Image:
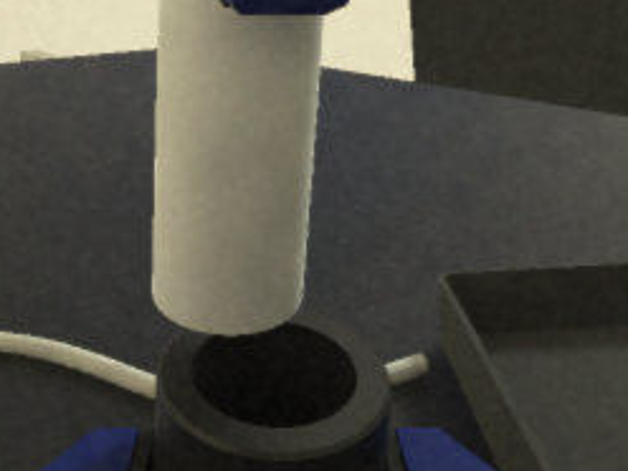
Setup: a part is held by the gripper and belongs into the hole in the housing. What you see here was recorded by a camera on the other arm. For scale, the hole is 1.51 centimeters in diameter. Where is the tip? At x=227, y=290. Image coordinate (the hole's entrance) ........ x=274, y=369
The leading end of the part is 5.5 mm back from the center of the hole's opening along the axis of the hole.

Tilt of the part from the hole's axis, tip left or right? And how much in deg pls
0°

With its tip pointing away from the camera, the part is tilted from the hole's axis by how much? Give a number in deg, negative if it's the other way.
0

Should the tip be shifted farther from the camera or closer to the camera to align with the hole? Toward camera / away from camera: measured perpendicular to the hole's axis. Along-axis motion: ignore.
Closer
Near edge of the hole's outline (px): x=273, y=427
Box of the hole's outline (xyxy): [191, 320, 356, 427]
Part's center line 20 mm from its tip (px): x=238, y=83
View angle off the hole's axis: 56°
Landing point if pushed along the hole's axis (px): x=224, y=345
